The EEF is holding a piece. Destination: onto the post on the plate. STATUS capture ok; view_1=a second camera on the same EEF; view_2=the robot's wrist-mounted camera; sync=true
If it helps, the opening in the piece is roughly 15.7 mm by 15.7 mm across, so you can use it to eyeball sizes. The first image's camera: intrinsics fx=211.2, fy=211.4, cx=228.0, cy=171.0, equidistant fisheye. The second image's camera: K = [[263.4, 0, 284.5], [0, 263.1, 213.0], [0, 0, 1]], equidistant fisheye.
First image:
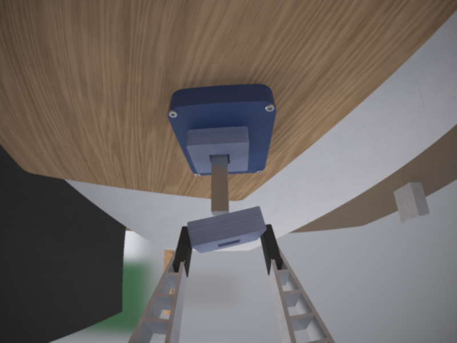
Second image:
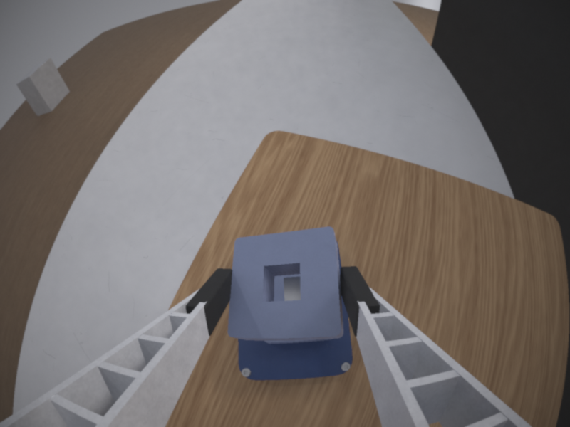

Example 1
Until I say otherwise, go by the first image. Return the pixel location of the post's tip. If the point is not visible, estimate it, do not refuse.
(220, 213)

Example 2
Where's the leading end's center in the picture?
(224, 222)

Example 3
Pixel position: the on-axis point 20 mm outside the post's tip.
(221, 240)

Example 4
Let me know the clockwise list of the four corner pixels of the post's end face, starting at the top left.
(211, 211), (228, 210), (229, 215), (213, 215)

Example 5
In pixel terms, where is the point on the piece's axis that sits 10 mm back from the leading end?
(227, 236)

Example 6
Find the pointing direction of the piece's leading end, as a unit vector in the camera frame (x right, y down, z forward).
[-0.23, -0.86, 0.44]

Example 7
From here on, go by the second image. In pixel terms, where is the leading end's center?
(290, 290)

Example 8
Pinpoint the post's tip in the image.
(296, 288)

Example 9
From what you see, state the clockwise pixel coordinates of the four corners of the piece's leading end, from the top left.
(247, 250), (336, 240), (343, 337), (242, 340)

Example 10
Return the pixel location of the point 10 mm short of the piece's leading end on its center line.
(284, 285)

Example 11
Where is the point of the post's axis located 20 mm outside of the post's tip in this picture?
(295, 275)

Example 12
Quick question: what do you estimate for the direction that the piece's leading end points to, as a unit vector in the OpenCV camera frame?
[0.27, 0.50, 0.82]

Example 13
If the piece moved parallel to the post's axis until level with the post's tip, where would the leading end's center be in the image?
(291, 295)

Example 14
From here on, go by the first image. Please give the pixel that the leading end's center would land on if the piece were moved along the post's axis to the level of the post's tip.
(224, 212)

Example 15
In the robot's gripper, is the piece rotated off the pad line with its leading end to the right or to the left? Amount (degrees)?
Left, 12°

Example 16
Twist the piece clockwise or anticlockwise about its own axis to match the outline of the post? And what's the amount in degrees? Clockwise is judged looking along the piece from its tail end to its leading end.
Anticlockwise, 3°

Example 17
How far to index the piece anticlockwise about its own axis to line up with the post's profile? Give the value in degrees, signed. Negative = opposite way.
3

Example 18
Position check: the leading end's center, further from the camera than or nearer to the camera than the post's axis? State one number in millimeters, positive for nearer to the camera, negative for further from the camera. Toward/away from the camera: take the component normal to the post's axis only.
3.3

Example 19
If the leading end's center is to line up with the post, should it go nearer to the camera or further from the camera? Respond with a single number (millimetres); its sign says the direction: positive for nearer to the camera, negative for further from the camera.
-3.3

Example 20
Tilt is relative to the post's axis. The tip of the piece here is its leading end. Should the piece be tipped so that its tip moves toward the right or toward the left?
Its tip should move toward the right.

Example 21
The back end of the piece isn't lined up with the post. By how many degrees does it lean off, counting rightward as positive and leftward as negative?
+12°

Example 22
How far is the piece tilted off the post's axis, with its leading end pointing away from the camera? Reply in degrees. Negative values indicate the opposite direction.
1
